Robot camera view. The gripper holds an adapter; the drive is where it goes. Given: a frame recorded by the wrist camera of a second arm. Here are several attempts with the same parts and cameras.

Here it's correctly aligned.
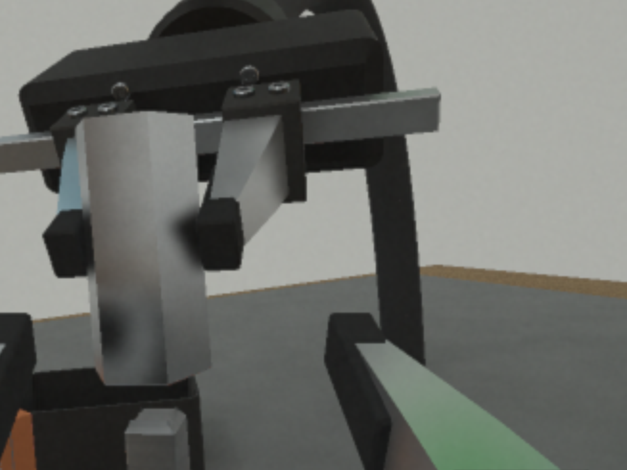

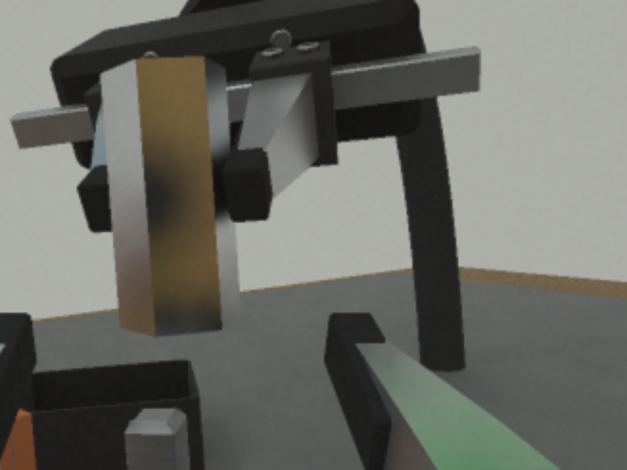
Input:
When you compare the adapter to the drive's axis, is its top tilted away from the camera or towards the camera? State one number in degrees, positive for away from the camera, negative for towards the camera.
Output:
-1
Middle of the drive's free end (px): [155, 414]

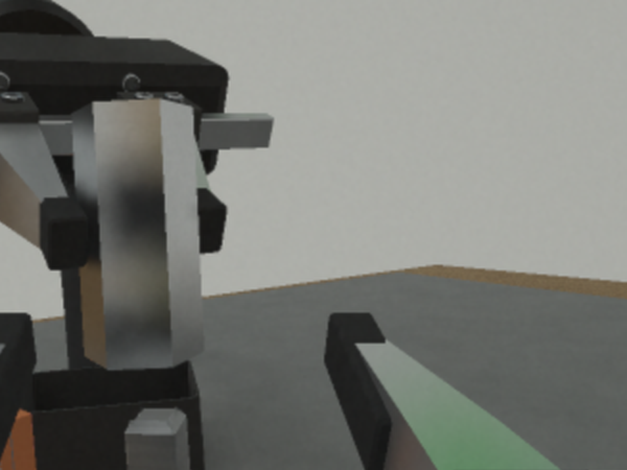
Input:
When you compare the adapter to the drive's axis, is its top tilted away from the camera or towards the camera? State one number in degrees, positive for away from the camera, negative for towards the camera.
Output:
0
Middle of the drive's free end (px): [155, 414]

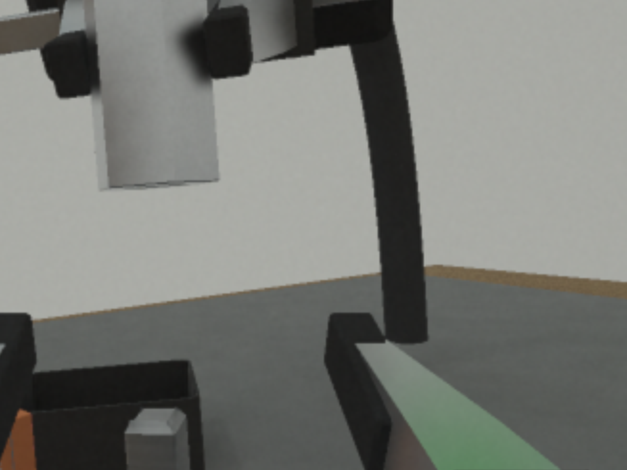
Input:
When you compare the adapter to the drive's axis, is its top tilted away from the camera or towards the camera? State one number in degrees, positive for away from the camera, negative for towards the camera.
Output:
0
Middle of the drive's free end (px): [155, 414]

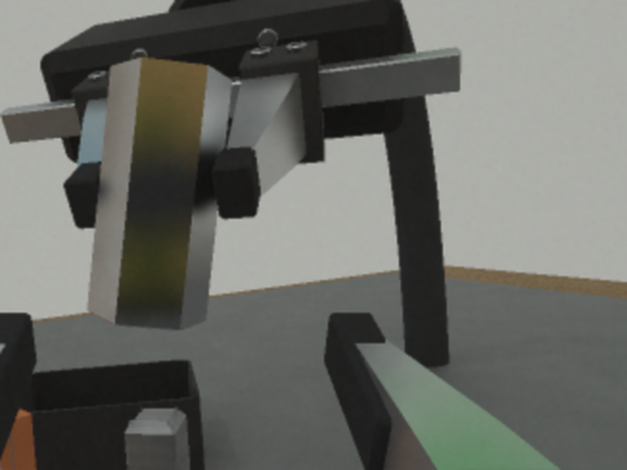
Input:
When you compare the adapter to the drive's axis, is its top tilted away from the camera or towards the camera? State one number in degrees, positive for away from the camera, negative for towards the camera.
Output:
-1
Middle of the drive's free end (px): [155, 414]
